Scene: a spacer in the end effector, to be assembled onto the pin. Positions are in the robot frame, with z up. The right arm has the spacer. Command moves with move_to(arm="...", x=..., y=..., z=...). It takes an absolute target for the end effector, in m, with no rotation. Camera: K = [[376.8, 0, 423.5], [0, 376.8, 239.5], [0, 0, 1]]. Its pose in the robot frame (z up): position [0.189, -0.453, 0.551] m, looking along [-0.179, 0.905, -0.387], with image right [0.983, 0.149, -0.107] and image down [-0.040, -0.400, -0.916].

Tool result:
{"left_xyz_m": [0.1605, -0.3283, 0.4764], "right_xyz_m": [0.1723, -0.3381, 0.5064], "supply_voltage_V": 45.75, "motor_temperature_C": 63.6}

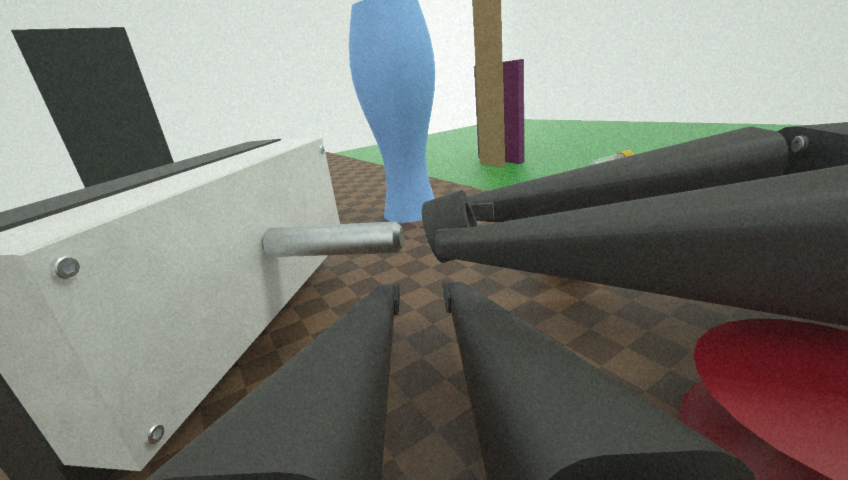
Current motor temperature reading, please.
63.6 C
